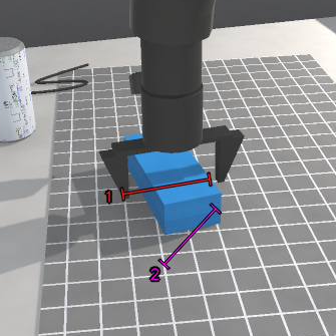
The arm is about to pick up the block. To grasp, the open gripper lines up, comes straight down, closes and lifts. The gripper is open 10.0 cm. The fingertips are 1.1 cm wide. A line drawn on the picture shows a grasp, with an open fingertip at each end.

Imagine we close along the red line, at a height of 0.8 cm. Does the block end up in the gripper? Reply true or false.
true
